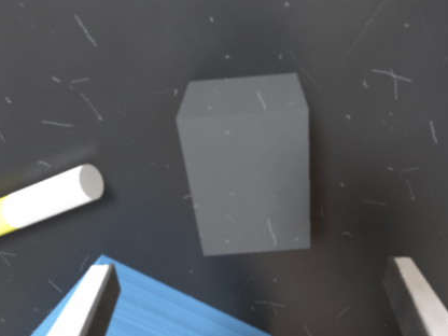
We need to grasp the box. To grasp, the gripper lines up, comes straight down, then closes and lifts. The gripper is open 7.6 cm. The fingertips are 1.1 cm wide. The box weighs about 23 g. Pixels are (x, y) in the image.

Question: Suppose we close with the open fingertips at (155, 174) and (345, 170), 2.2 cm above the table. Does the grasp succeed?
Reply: Yes
